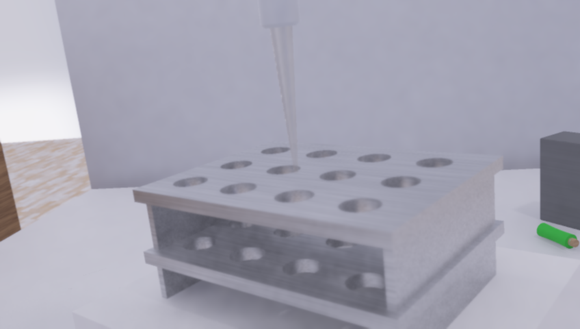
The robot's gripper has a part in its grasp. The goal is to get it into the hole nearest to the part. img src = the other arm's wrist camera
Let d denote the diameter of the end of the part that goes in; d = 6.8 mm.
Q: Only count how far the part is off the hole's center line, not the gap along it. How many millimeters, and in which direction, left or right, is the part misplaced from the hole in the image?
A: 1 mm, right
